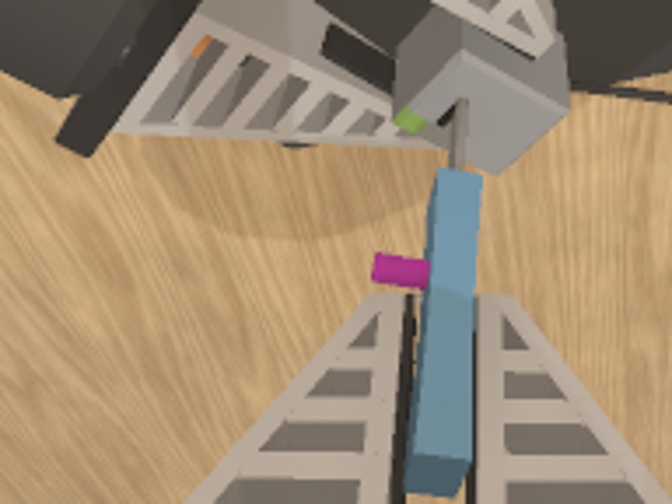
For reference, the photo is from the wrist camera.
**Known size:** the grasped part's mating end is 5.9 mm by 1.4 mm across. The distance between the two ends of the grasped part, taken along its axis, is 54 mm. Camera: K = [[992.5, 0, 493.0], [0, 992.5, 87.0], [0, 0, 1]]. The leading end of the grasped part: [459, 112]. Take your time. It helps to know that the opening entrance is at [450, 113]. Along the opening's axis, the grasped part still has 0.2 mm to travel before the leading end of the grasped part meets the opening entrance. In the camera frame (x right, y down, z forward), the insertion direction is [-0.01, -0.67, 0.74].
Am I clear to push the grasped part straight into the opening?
Not yet. Roll the grasped part 24 deg clockwise, as seen from its back end. Shift the grasped part 1.2 mm left. Then slide it straight in.
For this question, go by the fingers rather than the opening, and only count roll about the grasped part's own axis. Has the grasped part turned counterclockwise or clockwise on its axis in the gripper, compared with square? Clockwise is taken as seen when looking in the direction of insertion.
Clockwise
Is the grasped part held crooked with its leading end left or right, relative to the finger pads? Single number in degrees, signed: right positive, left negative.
1
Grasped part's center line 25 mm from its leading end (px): [450, 252]
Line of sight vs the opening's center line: 44 deg
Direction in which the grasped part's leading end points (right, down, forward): [0.02, -0.66, 0.75]
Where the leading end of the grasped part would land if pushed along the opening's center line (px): [459, 111]
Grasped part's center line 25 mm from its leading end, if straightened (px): [456, 254]
